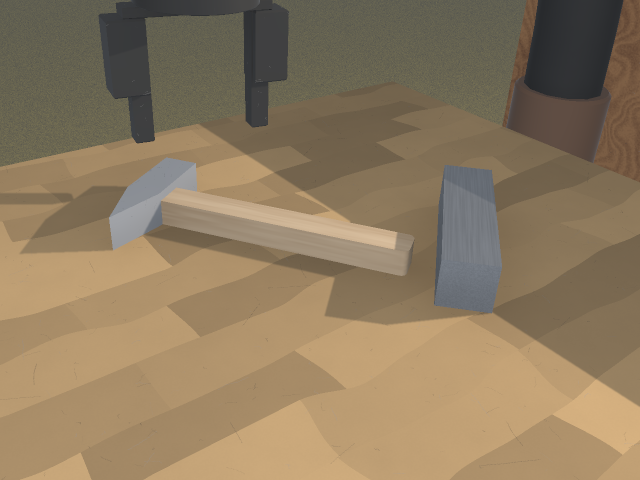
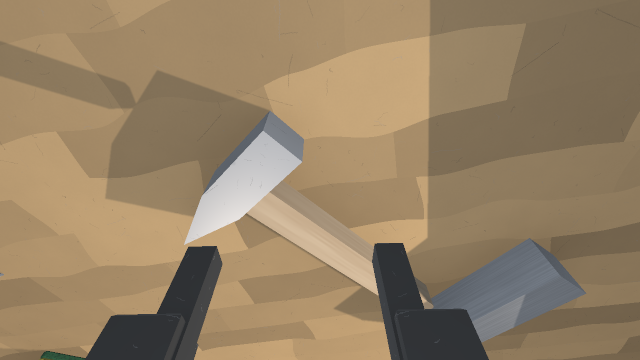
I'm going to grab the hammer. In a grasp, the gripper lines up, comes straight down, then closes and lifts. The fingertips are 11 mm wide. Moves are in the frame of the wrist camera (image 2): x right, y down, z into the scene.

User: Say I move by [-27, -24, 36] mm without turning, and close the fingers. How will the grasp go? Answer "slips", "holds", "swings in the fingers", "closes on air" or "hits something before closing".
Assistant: holds
